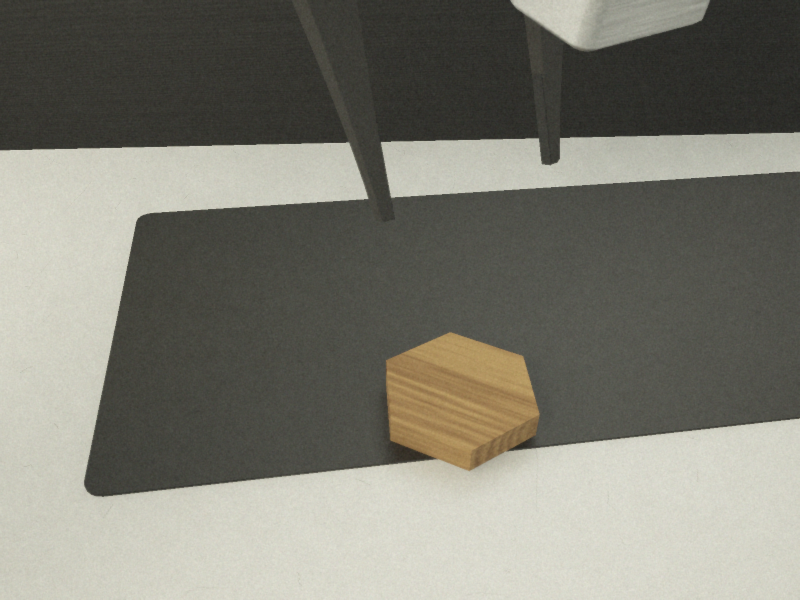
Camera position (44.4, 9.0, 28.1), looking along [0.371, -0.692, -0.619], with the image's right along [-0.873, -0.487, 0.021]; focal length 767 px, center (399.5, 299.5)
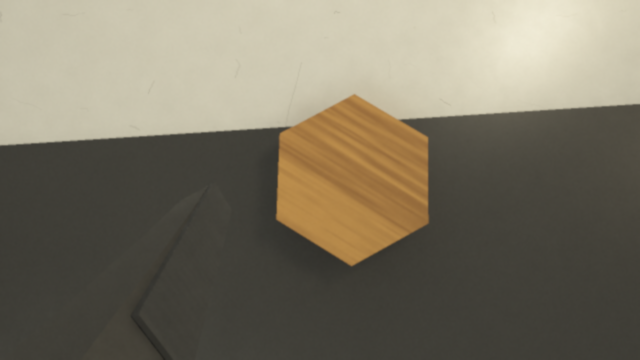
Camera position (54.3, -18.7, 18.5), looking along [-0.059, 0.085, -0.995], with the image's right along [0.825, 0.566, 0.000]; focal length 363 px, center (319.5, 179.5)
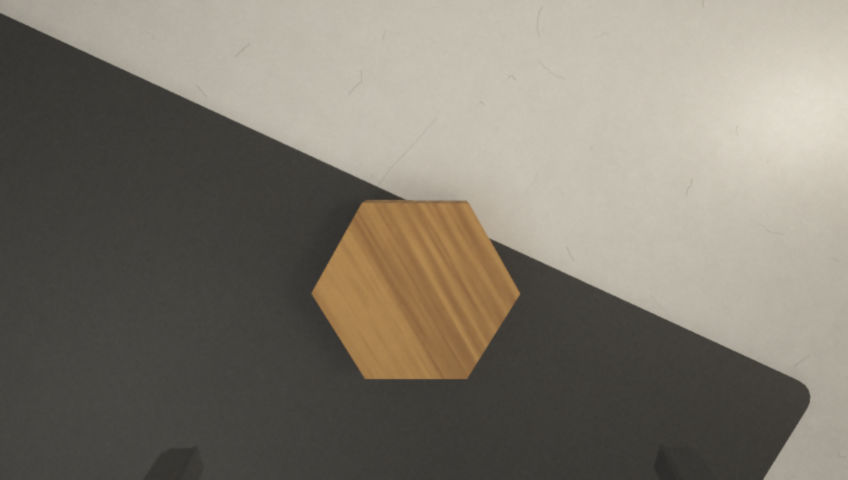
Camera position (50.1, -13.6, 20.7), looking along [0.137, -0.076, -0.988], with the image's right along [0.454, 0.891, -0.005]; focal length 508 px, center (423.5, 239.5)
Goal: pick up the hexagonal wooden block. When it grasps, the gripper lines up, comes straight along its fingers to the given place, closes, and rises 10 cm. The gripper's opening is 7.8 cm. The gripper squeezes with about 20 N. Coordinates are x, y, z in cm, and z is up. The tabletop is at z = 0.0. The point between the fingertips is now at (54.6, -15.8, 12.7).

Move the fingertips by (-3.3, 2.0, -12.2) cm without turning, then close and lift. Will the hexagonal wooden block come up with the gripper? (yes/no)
no

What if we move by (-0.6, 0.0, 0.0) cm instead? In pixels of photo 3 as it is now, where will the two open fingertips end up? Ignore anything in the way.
(182, 426) and (641, 424)

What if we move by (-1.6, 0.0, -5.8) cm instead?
(262, 288) and (540, 287)

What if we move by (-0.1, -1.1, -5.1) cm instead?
(246, 360) and (533, 359)

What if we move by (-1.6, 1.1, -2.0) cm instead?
(248, 314) and (629, 312)
